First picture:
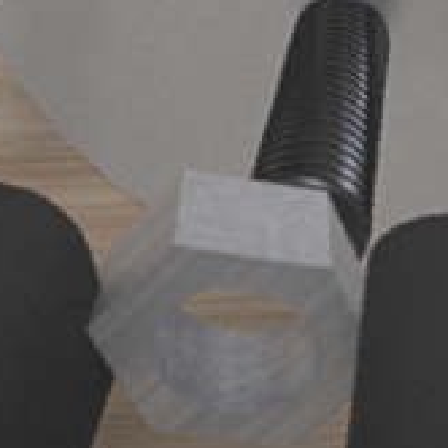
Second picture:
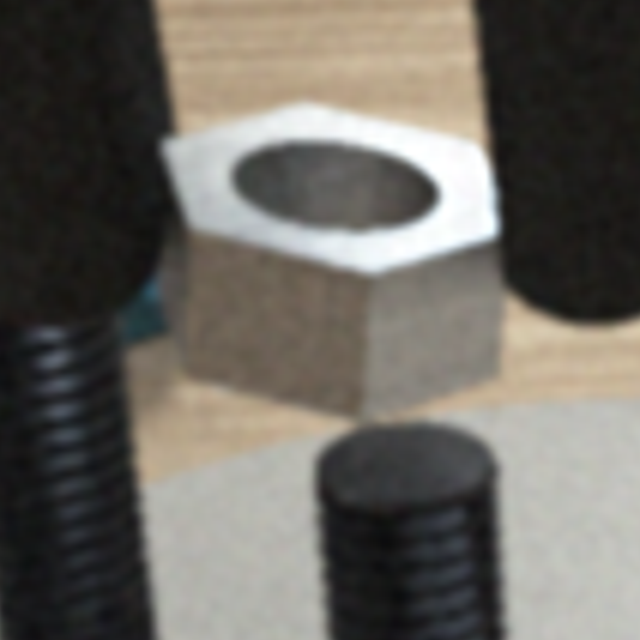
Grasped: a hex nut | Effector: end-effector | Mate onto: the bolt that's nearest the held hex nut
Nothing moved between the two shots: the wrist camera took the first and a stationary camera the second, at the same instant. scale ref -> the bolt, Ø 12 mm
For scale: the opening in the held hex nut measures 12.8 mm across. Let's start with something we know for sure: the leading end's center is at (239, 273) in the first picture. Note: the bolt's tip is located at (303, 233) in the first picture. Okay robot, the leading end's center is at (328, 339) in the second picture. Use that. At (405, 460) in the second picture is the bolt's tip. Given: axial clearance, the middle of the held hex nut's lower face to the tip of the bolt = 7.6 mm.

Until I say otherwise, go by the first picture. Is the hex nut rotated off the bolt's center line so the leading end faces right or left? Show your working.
Leading end at (239, 273)
10 mm back along its center line: (236, 353)
If it were straight, that would be at (218, 352)
The difference has a component of 16.9 px right
At about 13.66 px/mm, that's 16.9 / 13.66 = 1.2 mm
Its tail end leans asin(1.2 / 10) = 7° that way, so its leading end points left
=> Left
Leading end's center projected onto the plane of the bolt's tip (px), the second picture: (337, 450)
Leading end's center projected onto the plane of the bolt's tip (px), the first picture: (253, 221)
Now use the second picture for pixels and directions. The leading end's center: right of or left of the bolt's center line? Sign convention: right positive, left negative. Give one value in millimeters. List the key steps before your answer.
Leading end at (328, 339), bolt at (405, 460)
Gap along the axis ≈ 7.6 mm
Pushed straight on, it lands at (337, 450)
Its miss has a component of 66.8 px left
Scale that way ≈ 16.03 px/mm
Offset = 66.8 / 16.03 = 4.2 mm
=> -4.2
